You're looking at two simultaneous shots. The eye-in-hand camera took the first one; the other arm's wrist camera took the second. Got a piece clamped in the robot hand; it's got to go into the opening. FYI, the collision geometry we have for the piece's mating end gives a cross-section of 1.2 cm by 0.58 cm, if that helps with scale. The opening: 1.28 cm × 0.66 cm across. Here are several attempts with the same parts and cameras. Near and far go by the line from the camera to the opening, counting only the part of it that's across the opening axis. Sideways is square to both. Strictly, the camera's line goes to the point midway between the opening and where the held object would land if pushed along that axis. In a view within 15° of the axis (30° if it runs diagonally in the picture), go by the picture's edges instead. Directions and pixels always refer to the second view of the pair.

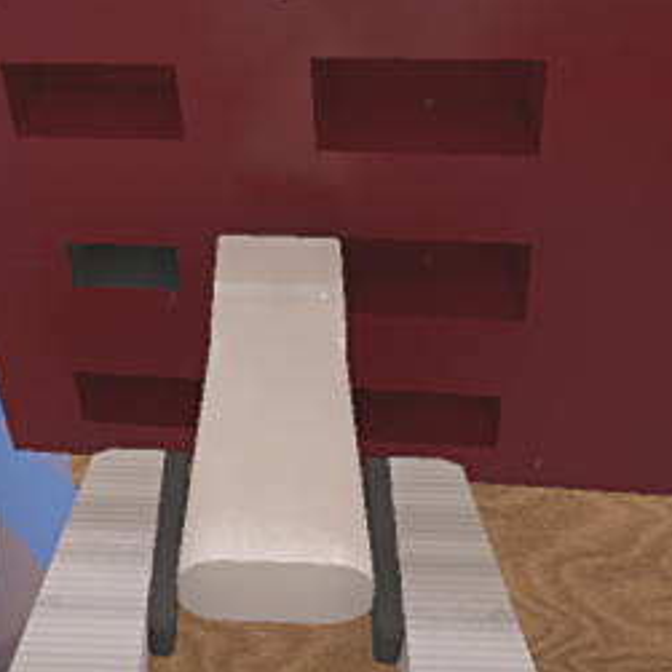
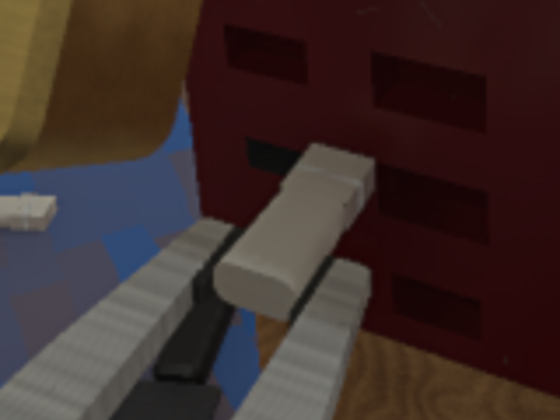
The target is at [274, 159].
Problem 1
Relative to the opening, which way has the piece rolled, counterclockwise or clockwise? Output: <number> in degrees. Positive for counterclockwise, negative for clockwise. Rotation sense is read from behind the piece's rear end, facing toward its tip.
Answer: -5

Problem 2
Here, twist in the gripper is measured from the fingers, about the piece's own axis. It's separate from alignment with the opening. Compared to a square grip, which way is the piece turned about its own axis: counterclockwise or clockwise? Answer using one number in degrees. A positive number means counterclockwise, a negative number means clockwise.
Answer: 0

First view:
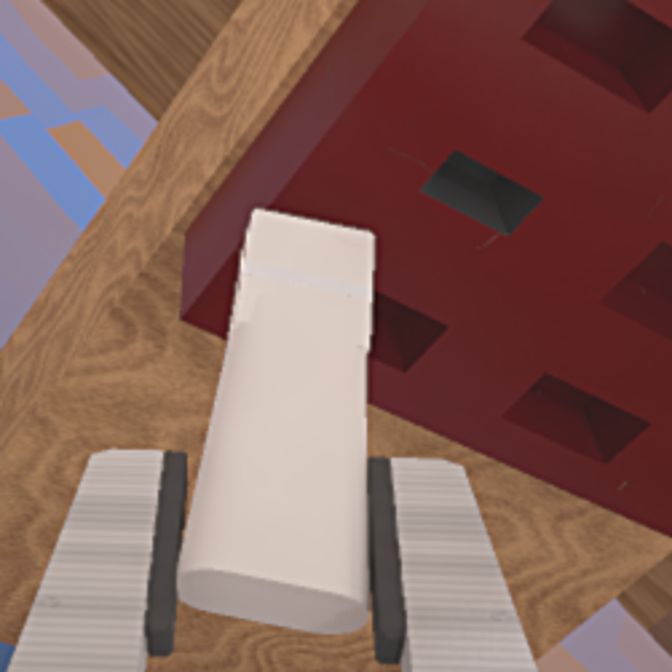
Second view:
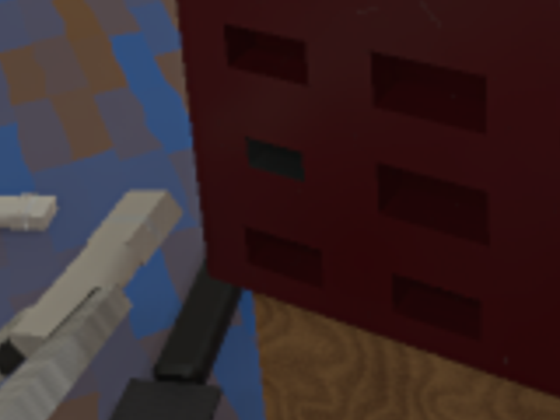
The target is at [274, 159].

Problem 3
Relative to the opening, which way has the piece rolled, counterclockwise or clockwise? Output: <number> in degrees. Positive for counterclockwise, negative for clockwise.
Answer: 22

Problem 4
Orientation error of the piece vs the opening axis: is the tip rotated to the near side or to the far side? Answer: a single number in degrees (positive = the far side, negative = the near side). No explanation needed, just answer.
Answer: -11

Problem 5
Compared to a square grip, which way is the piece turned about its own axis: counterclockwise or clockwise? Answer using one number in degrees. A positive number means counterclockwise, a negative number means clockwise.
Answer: -9

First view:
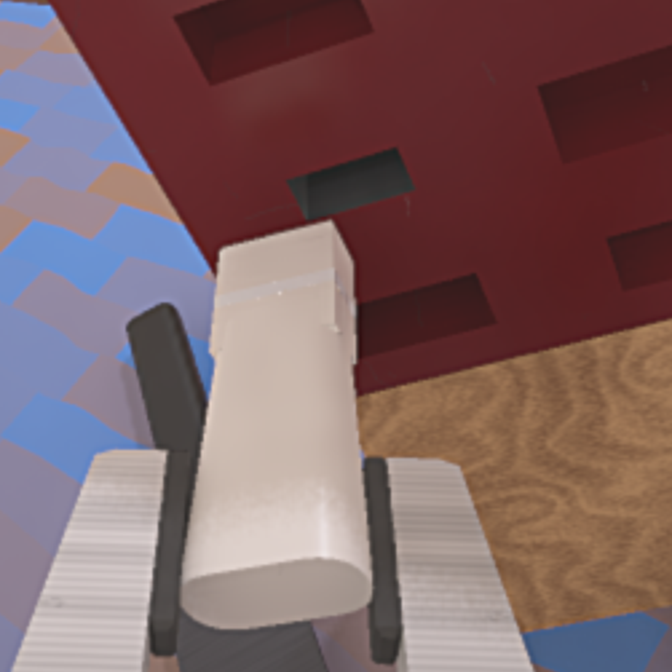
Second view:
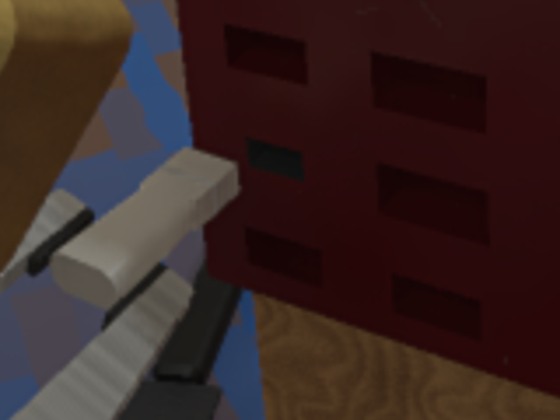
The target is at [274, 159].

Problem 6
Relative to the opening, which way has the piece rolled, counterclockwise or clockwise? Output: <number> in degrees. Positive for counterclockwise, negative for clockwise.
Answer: -1

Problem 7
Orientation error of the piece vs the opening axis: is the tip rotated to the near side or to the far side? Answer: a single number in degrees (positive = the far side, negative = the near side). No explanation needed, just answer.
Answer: -2

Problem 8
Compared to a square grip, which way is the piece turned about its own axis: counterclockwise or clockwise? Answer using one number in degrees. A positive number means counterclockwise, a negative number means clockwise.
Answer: 23
